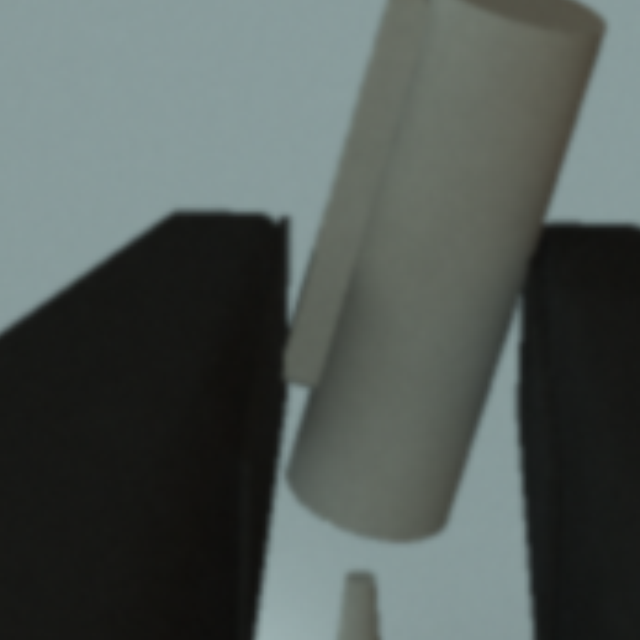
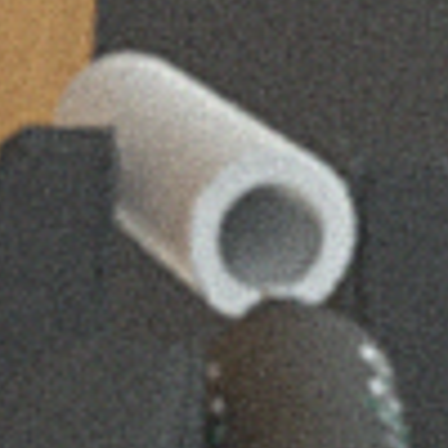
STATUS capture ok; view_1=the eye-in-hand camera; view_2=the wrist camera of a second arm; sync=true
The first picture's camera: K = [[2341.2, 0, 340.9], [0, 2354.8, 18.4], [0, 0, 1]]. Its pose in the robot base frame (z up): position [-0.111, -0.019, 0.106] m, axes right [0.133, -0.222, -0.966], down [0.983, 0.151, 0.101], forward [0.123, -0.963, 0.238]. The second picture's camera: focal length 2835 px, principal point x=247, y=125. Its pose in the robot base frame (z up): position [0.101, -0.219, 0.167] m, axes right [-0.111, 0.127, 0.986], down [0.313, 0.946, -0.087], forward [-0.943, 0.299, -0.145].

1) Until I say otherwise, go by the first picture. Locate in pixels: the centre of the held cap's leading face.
x=365, y=498

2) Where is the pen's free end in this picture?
x=360, y=576

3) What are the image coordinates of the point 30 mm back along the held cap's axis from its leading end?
x=500, y=65

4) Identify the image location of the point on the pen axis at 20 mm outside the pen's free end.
x=370, y=267

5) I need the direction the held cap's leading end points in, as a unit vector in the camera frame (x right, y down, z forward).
[-0.27, 0.93, 0.26]

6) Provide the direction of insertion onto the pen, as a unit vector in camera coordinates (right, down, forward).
[-0.03, 0.99, 0.16]

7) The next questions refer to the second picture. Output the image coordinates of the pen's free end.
x=274, y=301

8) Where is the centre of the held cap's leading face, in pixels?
x=271, y=237

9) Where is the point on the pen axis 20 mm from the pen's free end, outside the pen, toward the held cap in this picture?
x=255, y=197

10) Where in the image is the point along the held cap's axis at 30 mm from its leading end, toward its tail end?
x=140, y=139

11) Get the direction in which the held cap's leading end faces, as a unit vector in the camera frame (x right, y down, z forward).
[0.30, 0.20, -0.93]

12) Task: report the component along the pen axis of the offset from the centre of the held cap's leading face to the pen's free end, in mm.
4 mm

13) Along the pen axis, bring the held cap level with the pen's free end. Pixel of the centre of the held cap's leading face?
x=275, y=259

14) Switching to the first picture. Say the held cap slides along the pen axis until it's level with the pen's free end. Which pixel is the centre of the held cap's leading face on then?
x=363, y=559

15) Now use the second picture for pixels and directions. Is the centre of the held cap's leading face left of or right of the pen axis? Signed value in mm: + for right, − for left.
1

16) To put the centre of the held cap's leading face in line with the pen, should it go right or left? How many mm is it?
left, 1 mm

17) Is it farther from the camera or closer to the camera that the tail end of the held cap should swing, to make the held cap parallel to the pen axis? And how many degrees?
closer, 2°

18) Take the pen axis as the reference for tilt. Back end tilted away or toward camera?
away

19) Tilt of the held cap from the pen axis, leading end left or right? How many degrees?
right, 15°

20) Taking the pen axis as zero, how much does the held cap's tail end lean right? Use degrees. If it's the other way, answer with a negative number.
-15

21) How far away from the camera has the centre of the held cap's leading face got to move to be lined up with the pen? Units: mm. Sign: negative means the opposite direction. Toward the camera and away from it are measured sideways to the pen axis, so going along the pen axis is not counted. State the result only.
3

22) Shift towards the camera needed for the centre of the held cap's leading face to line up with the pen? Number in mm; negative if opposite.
-3

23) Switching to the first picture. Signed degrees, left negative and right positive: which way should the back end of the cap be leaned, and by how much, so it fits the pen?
-14°

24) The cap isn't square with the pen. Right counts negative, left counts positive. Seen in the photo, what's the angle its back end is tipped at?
-14°
